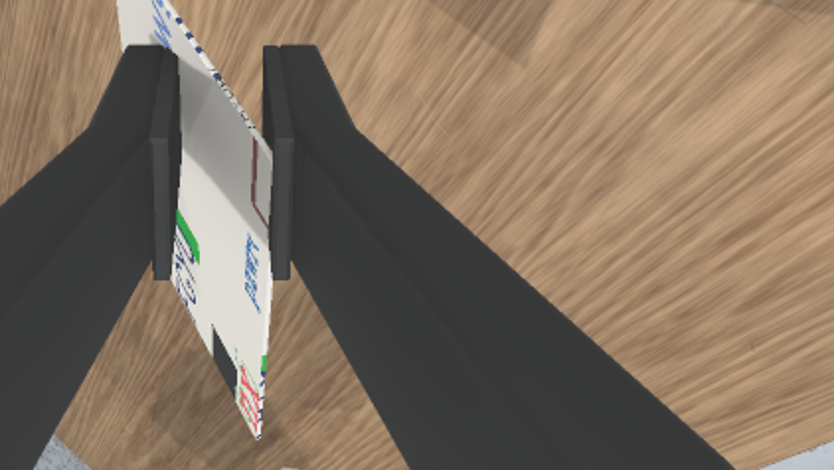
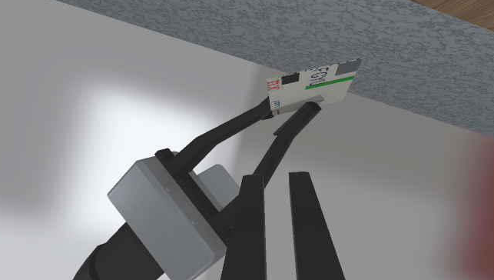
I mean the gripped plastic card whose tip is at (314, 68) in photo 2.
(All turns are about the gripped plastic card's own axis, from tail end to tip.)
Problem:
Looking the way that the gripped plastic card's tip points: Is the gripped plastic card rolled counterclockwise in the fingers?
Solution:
Yes
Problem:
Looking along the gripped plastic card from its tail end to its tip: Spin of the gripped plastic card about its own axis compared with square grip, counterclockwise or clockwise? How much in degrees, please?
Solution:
26.8° counterclockwise
